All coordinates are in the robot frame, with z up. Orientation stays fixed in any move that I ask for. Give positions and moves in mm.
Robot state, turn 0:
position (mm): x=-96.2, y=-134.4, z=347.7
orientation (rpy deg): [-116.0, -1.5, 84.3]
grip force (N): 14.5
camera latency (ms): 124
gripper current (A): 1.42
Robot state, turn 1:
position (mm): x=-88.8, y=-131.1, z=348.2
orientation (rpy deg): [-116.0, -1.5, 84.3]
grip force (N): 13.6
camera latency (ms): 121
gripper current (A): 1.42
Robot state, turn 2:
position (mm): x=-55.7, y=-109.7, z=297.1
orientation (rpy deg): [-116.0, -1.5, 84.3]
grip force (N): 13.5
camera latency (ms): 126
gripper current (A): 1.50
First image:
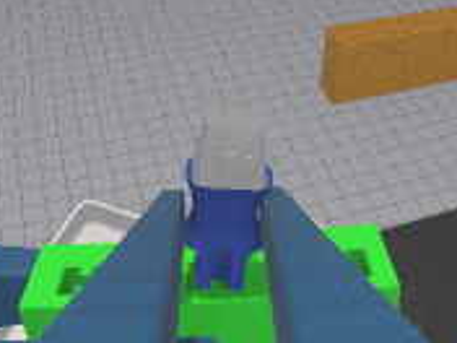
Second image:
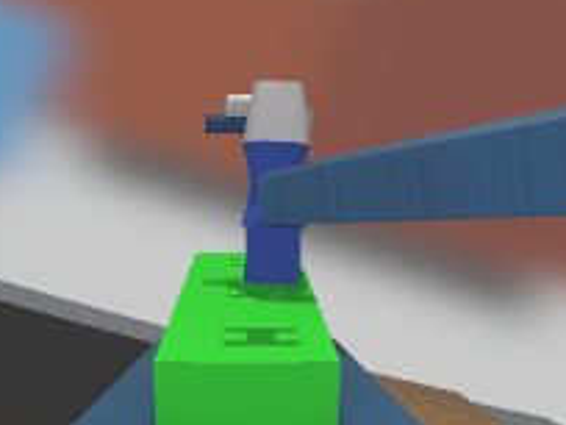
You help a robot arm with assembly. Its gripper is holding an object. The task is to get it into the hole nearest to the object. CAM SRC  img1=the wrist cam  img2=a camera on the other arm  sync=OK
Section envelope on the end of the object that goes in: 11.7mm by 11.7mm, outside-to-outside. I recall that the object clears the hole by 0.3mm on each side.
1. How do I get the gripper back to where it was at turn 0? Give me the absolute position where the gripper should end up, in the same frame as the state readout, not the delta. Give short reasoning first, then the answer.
Now at x=-55.7, y=-109.7, z=297.1
Move by x=-40.5, y=-24.7, z=50.6
x: -55.7 - 40.5 = -96.2
y: -109.7 - 24.7 = -134.4
z: 297.1 + 50.6 = 347.7
=> x=-96.2, y=-134.4, z=347.7

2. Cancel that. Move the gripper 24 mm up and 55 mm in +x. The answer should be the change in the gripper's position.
x=55.0, y=0.0, z=24.0

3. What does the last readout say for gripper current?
1.50 A
